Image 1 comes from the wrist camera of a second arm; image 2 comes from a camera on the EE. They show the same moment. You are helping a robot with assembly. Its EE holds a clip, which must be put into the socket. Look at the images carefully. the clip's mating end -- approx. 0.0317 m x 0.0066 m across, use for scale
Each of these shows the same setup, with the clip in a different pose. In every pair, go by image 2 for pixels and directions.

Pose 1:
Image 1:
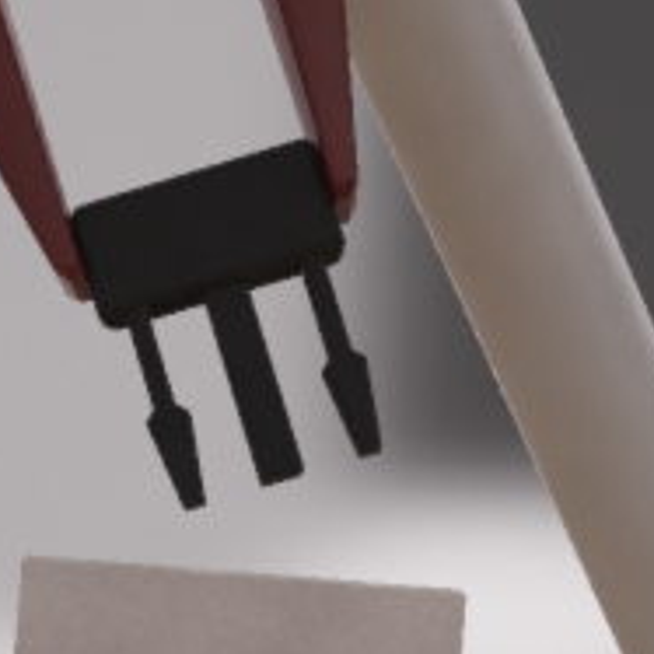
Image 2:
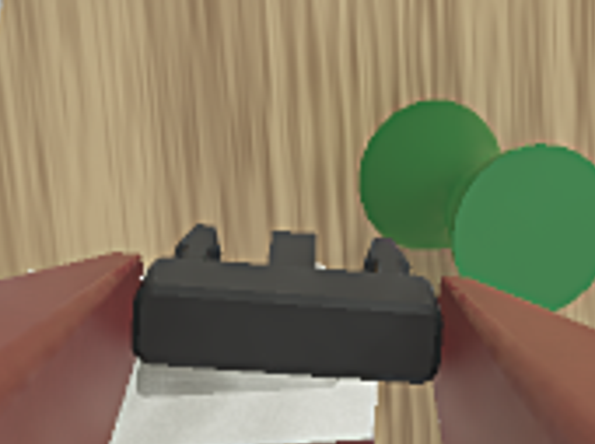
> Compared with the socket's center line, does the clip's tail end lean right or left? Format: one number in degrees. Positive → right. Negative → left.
-21

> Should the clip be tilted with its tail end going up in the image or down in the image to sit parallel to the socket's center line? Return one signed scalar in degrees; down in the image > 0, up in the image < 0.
4

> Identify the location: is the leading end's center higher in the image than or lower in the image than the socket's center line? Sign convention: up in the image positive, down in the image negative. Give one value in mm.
22.3

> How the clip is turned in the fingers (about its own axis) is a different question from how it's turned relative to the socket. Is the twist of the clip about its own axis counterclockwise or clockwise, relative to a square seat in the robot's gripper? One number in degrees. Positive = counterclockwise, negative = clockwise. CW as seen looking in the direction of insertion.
0
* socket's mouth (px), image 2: [241, 367]

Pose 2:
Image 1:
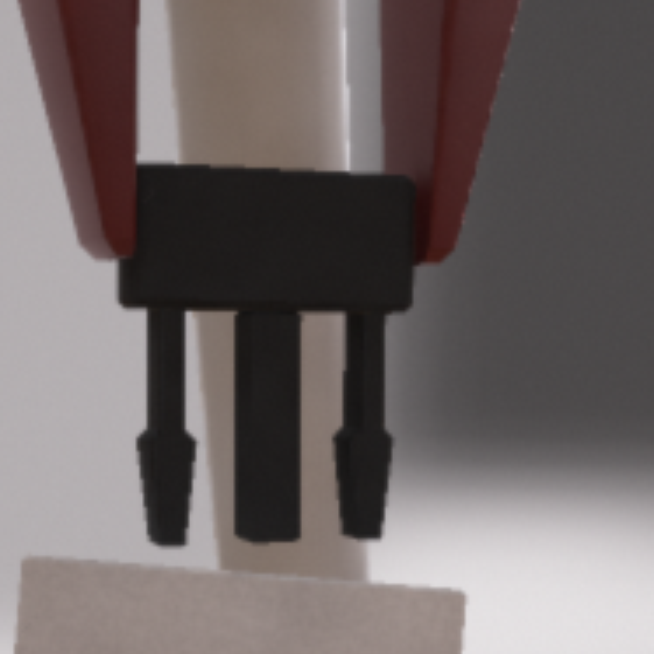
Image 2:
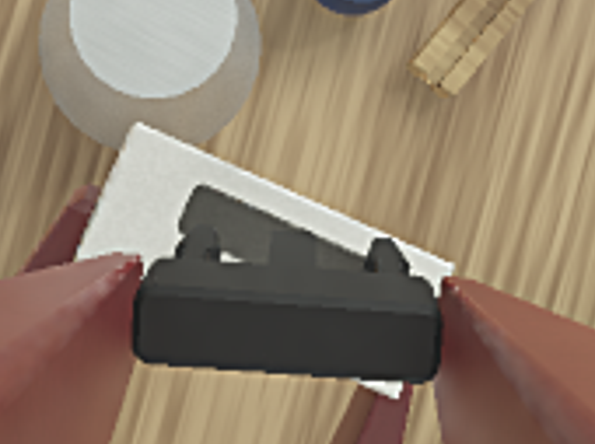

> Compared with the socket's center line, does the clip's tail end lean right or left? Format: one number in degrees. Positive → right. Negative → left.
-9

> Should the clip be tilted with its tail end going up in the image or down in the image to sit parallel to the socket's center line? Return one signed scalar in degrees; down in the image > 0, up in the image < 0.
-9

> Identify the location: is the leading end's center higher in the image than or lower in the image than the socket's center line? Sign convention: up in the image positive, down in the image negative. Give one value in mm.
0.0

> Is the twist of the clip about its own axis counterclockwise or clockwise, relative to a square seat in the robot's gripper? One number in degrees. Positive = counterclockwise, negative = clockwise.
0
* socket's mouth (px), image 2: [289, 252]
